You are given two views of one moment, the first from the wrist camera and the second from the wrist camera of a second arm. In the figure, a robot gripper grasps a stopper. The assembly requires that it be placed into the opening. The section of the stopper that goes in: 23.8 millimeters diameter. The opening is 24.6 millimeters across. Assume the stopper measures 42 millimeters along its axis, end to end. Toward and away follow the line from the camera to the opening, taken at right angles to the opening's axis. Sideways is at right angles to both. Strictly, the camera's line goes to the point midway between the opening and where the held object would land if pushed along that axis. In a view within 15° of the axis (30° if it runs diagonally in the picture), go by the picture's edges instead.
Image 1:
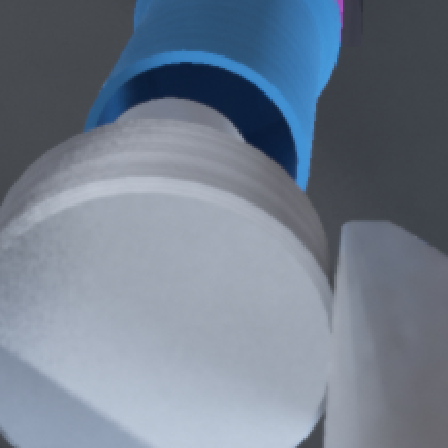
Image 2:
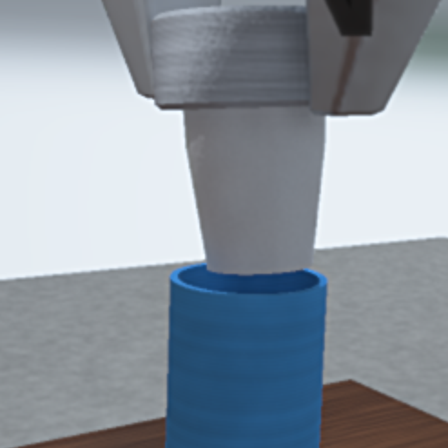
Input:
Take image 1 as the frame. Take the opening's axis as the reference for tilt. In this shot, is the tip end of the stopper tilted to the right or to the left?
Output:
It's tilted to the left.

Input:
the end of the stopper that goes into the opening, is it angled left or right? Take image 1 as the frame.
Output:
left

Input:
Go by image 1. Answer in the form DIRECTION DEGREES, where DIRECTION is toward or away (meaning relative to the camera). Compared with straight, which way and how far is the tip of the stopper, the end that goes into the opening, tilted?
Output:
away 2

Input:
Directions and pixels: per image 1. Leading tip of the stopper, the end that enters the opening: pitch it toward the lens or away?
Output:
Toward the lens

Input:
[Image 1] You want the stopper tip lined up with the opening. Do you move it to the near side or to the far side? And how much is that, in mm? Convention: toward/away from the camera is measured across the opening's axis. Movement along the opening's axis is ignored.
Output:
near side, 1.1 mm

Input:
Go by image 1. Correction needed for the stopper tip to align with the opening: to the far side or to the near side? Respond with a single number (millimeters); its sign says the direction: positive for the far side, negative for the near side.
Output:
-1.1
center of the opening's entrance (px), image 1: (195, 161)
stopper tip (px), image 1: (175, 171)
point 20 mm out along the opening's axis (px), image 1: (172, 233)
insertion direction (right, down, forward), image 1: [-0.01, -0.52, 0.85]
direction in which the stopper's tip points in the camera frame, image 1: [-0.11, -0.51, 0.85]
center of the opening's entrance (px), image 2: (249, 277)
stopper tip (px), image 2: (260, 266)
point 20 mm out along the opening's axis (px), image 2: (253, 162)
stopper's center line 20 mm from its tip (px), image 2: (256, 149)
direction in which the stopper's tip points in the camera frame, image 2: [0.03, 1.00, 0.09]
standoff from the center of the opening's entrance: 2.3 mm
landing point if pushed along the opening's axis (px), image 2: (259, 279)
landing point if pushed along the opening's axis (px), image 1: (177, 163)
